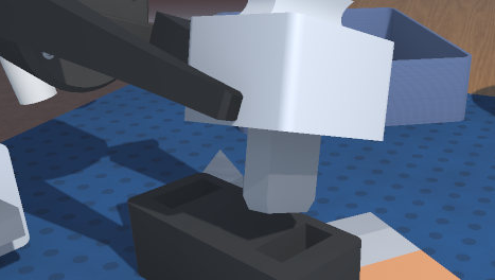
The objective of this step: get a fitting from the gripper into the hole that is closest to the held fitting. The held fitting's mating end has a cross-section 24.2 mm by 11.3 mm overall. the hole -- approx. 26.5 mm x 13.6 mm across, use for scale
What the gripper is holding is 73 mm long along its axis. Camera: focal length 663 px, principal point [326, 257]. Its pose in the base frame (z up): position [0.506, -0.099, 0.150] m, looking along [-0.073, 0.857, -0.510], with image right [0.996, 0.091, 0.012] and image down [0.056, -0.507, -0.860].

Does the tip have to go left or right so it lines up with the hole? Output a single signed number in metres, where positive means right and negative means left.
0.0053
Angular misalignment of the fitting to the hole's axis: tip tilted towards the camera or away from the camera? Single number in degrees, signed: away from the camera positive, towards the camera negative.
-20
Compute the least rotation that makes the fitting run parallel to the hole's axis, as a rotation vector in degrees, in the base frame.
[20, -3, 0]
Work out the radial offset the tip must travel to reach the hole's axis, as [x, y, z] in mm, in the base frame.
[5.2, 1.2, 0.0]
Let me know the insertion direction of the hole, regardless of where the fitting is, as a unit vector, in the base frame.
[0.00, 0.00, -1.00]
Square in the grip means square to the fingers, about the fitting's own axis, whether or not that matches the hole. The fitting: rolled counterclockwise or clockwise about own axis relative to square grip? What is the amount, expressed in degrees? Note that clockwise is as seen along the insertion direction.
5 degrees clockwise
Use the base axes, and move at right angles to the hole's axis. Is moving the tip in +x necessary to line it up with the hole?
yes
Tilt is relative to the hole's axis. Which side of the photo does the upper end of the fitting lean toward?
The right.
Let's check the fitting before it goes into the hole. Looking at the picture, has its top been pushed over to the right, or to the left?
Right
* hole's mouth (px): [294, 241]
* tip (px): [278, 210]
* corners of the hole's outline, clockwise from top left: [254, 249], [305, 223], [333, 234], [281, 262]
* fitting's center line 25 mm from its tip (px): [285, 137]
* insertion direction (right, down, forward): [-0.01, 0.86, 0.51]
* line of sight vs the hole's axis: 61 degrees
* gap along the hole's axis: 0.0127 m
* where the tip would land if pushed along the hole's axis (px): [279, 242]
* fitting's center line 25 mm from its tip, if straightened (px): [276, 142]
